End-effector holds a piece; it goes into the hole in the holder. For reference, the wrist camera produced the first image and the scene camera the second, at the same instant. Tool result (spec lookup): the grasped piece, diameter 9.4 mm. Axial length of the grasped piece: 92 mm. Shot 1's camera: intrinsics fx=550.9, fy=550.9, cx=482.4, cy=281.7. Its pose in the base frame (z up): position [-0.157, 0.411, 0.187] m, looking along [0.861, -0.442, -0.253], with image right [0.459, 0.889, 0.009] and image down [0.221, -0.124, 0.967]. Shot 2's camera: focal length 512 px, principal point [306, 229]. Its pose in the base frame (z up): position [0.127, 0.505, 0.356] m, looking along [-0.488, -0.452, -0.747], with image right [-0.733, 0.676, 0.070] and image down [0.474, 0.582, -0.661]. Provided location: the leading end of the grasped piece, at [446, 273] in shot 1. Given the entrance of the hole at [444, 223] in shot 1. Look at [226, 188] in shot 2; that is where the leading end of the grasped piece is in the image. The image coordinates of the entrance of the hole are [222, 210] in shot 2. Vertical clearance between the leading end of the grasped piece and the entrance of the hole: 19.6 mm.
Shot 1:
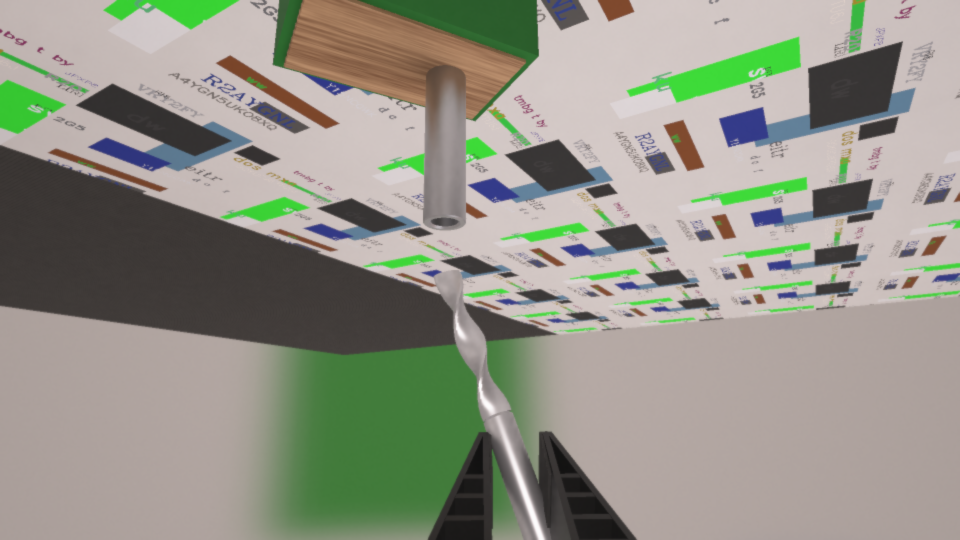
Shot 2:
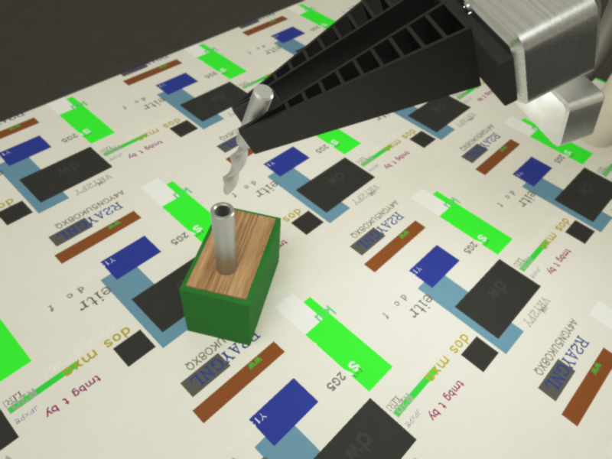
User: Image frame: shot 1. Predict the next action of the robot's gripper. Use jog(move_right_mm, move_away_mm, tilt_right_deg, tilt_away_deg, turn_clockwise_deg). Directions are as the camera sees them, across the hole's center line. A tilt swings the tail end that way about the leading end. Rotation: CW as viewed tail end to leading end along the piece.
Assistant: jog(-0.9, 3.6, -18, 12, 0)
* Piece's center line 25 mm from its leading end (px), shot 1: [470, 339]
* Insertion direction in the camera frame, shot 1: [-0.01, -0.97, 0.25]
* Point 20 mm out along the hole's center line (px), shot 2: [220, 187]
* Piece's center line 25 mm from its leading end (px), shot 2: [234, 167]
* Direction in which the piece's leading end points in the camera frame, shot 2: [-0.31, 0.41, 0.86]
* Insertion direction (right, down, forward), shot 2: [-0.07, 0.66, 0.75]
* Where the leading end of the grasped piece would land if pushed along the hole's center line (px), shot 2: [228, 210]
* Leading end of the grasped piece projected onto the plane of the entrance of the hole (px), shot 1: [447, 219]
